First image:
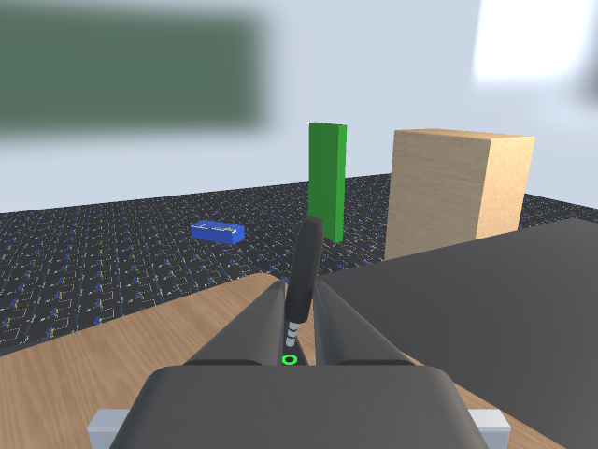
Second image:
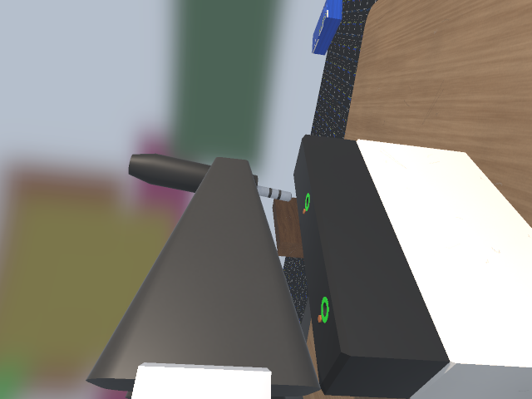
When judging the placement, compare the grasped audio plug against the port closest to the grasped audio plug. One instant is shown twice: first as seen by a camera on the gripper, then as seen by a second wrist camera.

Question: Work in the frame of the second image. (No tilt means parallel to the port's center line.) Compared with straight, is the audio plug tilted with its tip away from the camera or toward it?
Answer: It's tilted with its tip away from the camera.
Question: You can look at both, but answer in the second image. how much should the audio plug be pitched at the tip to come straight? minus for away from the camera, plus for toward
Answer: +8°
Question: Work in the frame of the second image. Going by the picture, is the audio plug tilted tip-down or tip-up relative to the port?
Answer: tip-down
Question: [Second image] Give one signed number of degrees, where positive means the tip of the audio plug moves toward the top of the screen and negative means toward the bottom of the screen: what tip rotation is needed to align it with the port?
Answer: 5
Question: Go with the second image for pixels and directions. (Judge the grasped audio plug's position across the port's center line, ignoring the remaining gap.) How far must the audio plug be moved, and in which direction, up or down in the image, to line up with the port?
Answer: 1.1 mm down
